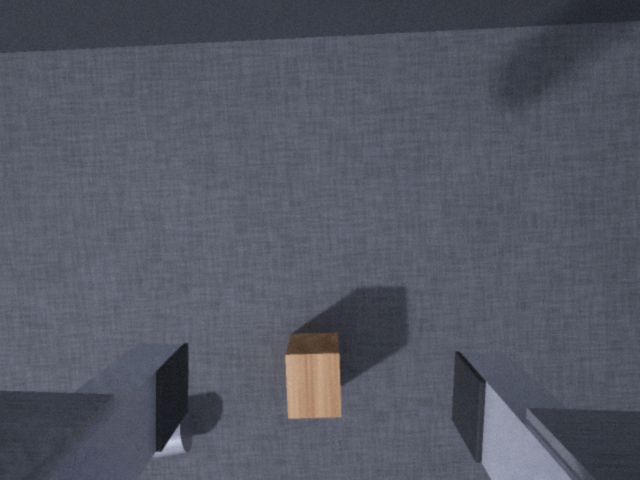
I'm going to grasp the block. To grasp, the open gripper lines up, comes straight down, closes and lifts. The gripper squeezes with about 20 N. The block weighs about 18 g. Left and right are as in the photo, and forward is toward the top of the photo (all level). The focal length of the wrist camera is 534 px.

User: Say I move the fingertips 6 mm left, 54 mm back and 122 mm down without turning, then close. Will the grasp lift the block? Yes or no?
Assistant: Yes

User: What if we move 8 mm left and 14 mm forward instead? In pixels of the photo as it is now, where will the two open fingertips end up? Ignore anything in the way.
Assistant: (157, 326) and (423, 334)

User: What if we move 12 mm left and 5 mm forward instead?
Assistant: (147, 358) and (411, 367)
